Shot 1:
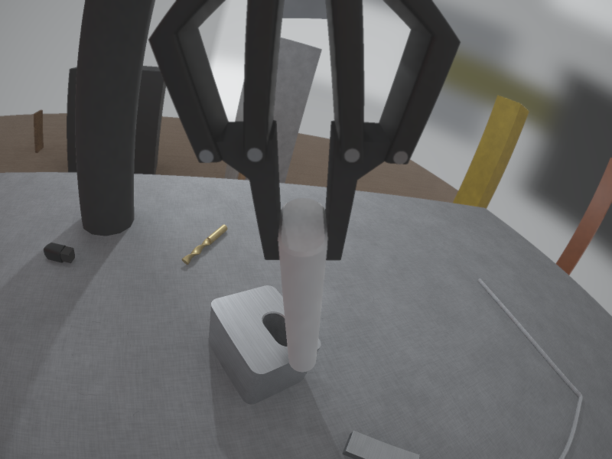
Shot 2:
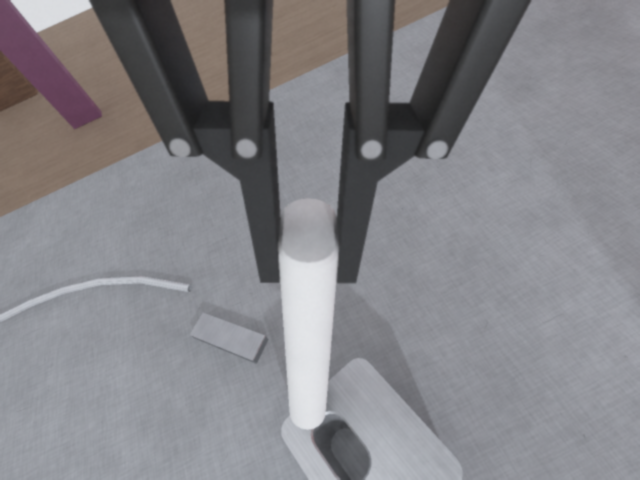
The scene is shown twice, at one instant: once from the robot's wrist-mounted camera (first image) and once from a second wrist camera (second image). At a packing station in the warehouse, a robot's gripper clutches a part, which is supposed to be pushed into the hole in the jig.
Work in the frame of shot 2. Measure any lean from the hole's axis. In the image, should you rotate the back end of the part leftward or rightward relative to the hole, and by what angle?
Leftward, 14°

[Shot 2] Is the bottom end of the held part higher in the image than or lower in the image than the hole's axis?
Higher

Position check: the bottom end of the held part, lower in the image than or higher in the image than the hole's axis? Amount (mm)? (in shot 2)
22.9 mm higher
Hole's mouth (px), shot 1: [280, 328]
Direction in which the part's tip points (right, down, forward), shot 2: [-0.01, 0.74, 0.67]
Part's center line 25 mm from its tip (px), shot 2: [307, 372]
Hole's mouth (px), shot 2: [339, 446]
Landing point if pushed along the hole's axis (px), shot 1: [299, 355]

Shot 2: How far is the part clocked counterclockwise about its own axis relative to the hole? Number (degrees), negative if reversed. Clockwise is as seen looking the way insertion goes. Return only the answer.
-36

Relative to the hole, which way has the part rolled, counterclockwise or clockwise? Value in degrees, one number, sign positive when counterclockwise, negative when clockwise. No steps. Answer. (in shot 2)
-36
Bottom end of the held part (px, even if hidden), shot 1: [302, 350]
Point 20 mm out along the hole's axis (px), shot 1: [286, 310]
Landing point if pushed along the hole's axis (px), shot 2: [311, 399]

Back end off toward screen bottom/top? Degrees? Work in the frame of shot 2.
Toward screen top, 13°

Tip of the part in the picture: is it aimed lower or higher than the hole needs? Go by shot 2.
lower
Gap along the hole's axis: 7.4 mm

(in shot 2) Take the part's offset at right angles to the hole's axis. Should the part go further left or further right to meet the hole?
right

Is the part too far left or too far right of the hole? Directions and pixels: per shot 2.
left
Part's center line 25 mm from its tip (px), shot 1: [302, 333]
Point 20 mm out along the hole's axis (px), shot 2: [332, 441]
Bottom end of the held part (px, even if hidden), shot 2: [307, 396]

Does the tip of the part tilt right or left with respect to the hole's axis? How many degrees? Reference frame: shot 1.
11 degrees right

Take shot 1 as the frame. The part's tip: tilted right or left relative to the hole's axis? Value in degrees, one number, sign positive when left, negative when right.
-11

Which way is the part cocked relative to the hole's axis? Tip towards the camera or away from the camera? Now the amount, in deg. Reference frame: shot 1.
16 degrees away

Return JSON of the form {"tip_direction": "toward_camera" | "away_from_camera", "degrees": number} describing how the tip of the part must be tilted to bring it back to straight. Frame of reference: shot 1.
{"tip_direction": "toward_camera", "degrees": 16}
